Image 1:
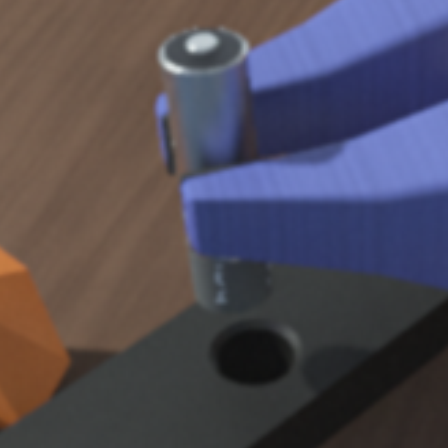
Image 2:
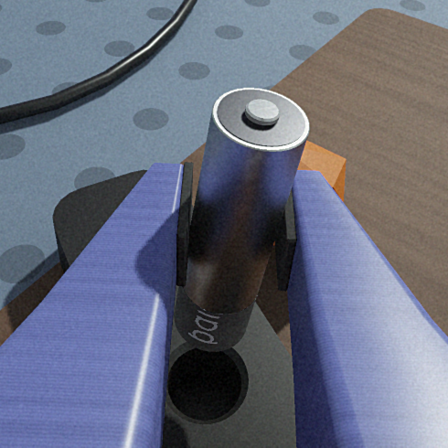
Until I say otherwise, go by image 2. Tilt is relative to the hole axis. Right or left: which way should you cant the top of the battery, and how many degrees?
Left, 6 degrees

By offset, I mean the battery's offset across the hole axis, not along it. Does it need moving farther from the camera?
No.
